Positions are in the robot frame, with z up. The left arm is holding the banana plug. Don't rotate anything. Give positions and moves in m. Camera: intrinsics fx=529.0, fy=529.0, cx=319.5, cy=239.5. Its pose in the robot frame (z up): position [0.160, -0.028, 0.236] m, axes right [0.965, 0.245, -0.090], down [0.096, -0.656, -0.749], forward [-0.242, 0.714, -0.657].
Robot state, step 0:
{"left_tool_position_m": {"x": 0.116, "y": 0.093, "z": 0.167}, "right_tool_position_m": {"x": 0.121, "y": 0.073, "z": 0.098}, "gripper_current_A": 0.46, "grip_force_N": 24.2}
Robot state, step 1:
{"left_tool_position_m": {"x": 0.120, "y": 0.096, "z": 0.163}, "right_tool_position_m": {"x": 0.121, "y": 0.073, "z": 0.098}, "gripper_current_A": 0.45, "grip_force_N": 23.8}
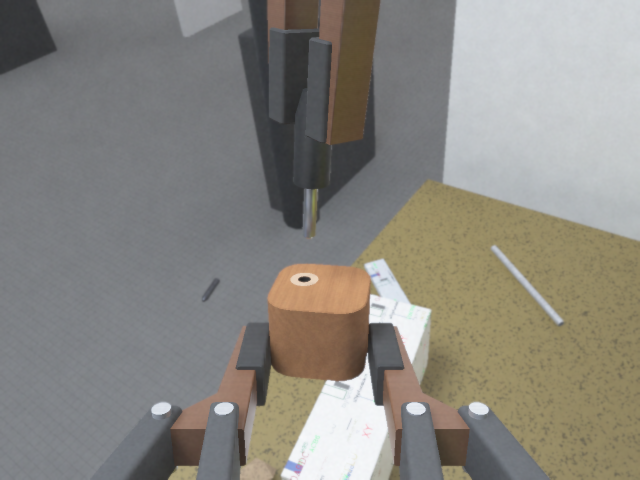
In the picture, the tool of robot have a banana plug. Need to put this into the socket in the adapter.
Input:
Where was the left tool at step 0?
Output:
{"x": 0.116, "y": 0.093, "z": 0.167}
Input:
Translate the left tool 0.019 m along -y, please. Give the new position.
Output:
{"x": 0.120, "y": 0.077, "z": 0.163}
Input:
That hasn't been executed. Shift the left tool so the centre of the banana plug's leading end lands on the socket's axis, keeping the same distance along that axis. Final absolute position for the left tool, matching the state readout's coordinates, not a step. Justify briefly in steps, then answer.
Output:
Now at {"x": 0.120, "y": 0.096, "z": 0.163}
Move by {"x": -0.002, "y": 0.000, "z": 0.000}
x: 0.120 - 0.002 = 0.118
y: 0.096 + 0.000 = 0.096
z: 0.163 + 0.000 = 0.163
Answer: {"x": 0.118, "y": 0.096, "z": 0.163}
